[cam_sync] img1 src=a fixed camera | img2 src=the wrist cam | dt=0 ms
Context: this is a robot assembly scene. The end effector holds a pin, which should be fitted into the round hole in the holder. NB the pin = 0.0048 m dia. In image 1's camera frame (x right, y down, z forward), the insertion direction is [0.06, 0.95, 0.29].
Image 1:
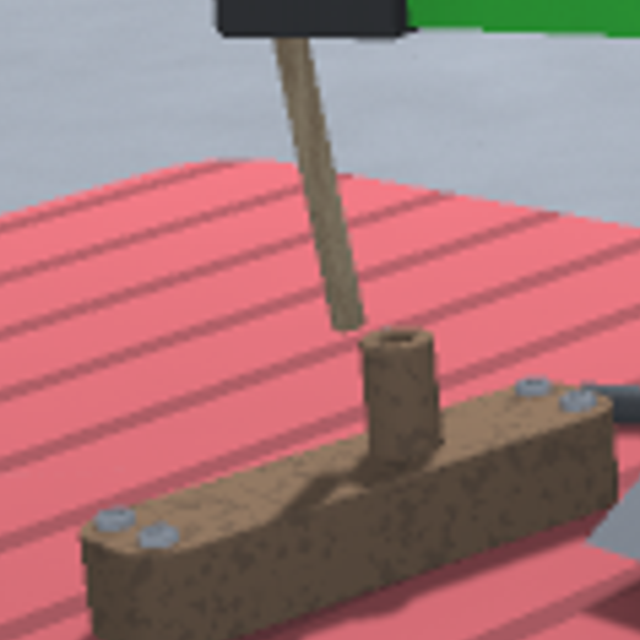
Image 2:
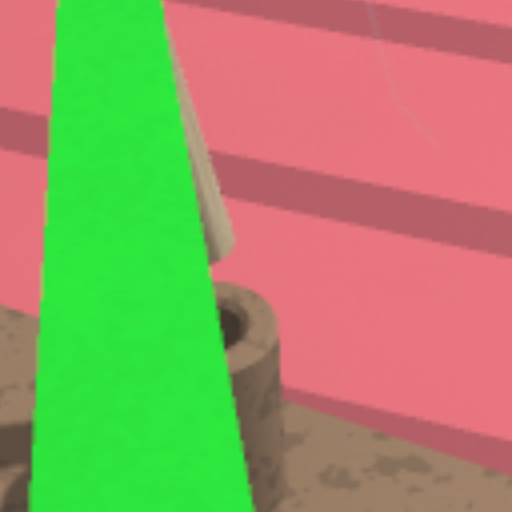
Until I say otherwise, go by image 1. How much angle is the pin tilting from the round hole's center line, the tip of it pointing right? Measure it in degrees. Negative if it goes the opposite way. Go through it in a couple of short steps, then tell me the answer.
Tip at (348, 324)
30 mm back along its center line: (308, 128)
If it were straight, that would be at (327, 113)
The difference has a component of 19.5 px left
At about 7.47 px/mm, that's 19.5 / 7.47 = 2.6 mm
Its tail end leans asin(2.6 / 30) = 5° that way, so its tip points right
=> 5
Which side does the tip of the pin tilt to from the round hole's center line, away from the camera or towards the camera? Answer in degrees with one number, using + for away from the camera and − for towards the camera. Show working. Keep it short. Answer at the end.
If it were straight, the pin would be seen about 74° from end-on
It's seen about 64° from end-on
Its tail end leans 74 - 64 = 10° towards the camera, so its tip points away from the camera
=> 10
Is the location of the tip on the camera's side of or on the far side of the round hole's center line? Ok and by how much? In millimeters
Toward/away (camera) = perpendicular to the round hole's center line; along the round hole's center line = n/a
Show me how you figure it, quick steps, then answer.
Image 1: tip at (348, 324), round hole at (395, 337)
Image 2: tip at (204, 245), round hole at (208, 323)
Let g be the gap along the axis, d the offset away from image 1's camera, and s the offset to the right in image 1
s ≈ -6.2 mm
In image 1 it looks 2.4 mm out along the axis: 0.96 g + 0.28 d = 2.4
In image 2 it looks 0.1 mm across the axis (right is positive): 0.9 d + 0.44 s = 0.1
Solving: g = 1.6 mm, d = 3.1 mm
=> Far side, 3.1 mm
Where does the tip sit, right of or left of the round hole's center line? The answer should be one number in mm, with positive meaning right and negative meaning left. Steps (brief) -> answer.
Tip at (348, 324), round hole at (395, 337)
Gap along the axis ≈ 1.6 mm
Pushed straight in, it lands at (350, 335)
Its miss has a component of 45.5 px left
Scale that way ≈ 7.3 px/mm
Offset = 45.5 / 7.3 = 6.2 mm
=> -6.2
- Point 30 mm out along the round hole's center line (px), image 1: (375, 126)
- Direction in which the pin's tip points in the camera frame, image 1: [0.11, 0.88, 0.46]
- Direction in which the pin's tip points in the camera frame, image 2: [0.27, 0.85, 0.45]
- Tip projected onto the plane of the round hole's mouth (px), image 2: (205, 261)
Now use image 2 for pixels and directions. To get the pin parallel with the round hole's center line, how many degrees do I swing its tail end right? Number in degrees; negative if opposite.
11
